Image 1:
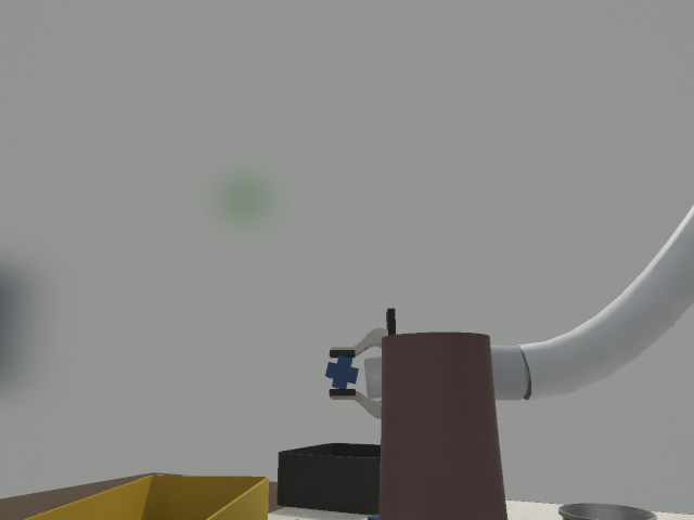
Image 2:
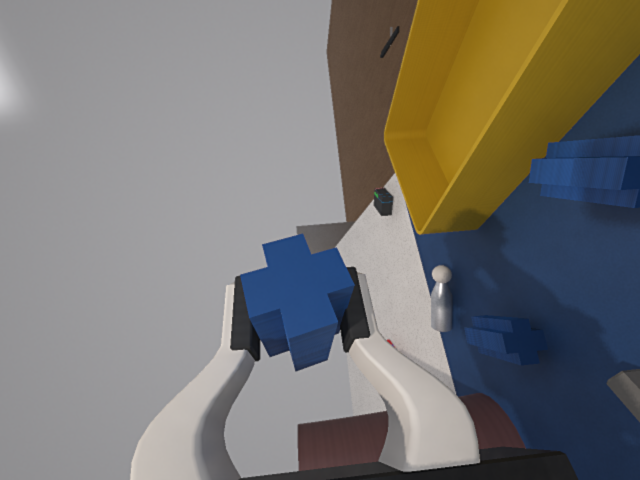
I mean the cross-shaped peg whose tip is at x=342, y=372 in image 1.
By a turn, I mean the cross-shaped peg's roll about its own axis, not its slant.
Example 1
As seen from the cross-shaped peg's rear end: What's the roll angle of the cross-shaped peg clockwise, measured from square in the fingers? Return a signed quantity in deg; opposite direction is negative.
-13
